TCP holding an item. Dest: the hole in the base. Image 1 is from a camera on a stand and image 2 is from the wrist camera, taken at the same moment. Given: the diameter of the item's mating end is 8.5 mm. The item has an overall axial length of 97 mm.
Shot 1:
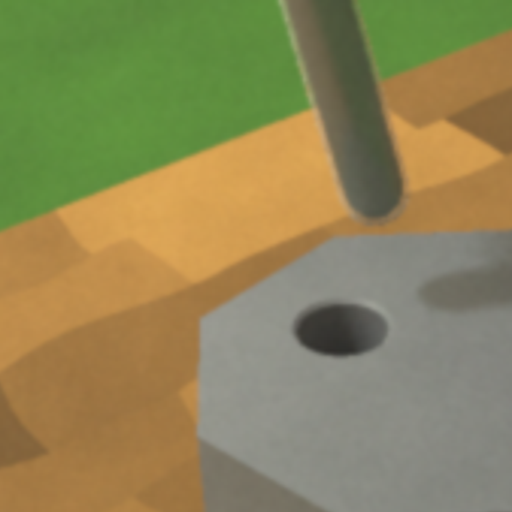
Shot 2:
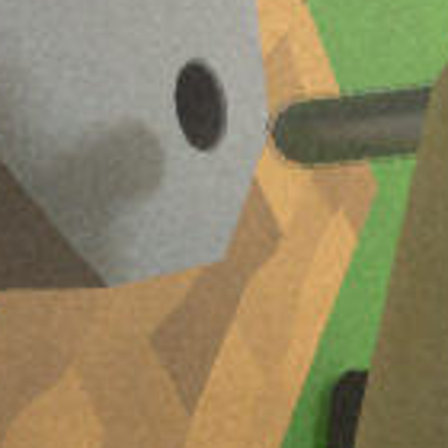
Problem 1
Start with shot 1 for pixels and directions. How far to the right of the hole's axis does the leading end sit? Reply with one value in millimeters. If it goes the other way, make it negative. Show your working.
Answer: Leading end at (382, 218), hole at (342, 326)
Gap along the axis ≈ 11.9 mm
Pushed straight in, it lands at (386, 300)
Its miss has a component of 44.8 px to the right
Scale that way ≈ 8.25 px/mm
Offset = 44.8 / 8.25 = 5.4 mm
Final answer: 5.4
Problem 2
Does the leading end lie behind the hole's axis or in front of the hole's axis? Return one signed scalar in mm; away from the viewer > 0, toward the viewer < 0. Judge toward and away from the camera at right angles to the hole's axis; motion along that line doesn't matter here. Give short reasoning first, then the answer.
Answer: Shot 1: leading end at (382, 218), hole at (342, 326)
Shot 2: leading end at (267, 136), hole at (202, 105)
Let g be the gap along the axis, d the offset away from shot 1's camera, and s the offset to the right in shot 1
s ≈ 5.4 mm
In shot 1 it looks 12.6 mm out along the axis: 0.81 g + 0.58 d - 0.01 s = 12.6
In shot 2 it looks 4.6 mm across the axis (down is positive): 1.0 d - 0.1 s = 4.6
Solving: g = 11.9 mm, d = 5.1 mm
Final answer: 5.1
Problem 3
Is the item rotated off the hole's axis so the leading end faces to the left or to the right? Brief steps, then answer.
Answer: Leading end at (382, 218)
20 mm back along its center line: (340, 76)
If it were straight, that would be at (376, 73)
The difference has a component of 35.7 px to the left
At about 8.7 px/mm, that's 35.7 / 8.7 = 4.1 mm
Its back end leans asin(4.1 / 20) = 12° that way, so its leading end points to the right
Final answer: Right
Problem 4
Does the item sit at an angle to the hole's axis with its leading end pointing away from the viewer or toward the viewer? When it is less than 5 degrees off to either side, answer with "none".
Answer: none
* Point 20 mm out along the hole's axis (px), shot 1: (335, 187)
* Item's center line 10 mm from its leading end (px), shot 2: (351, 127)
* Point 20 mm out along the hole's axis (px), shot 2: (344, 83)
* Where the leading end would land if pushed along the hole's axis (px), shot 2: (182, 148)
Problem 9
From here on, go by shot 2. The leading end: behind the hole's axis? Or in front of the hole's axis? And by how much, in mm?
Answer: 5.8 mm in front
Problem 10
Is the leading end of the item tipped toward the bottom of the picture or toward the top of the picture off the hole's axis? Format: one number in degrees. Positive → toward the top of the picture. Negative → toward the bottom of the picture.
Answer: 2
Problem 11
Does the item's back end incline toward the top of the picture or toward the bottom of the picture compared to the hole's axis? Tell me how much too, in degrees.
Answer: 2 degrees down
